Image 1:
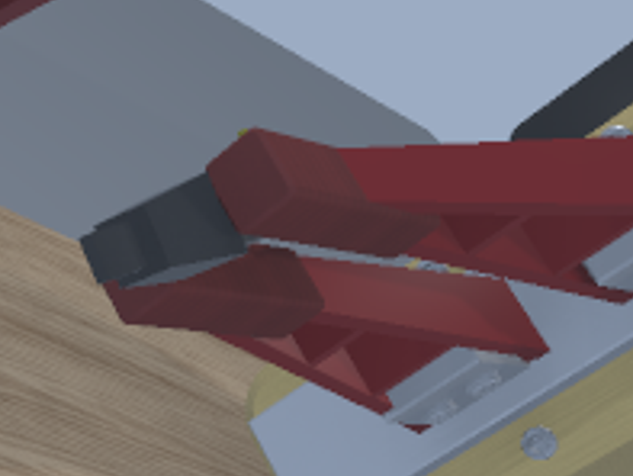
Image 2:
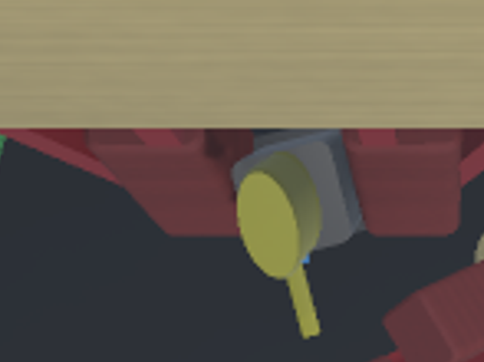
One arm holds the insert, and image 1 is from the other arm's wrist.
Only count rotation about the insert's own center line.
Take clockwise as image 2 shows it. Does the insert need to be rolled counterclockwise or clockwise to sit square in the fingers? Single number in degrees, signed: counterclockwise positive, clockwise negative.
-14
